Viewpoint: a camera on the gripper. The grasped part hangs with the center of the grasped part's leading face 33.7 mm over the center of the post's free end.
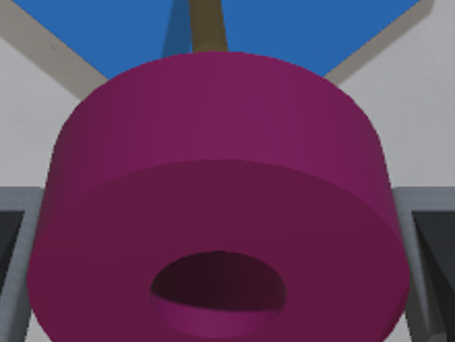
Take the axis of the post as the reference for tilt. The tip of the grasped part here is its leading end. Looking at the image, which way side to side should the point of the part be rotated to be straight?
Left
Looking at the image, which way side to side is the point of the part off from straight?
Right
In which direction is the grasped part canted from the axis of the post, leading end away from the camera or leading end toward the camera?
Toward
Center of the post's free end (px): [211, 57]
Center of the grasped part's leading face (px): [218, 181]
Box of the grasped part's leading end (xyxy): [51, 50, 384, 287]
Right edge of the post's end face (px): [229, 55]
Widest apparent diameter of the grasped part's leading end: 334 px
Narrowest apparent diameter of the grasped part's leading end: 236 px
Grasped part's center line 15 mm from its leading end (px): [218, 269]
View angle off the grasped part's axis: 45.8°
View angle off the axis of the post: 30.7°
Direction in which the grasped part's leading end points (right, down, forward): [0.00, -0.59, 0.81]
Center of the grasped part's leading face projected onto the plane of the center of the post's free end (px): [205, 57]
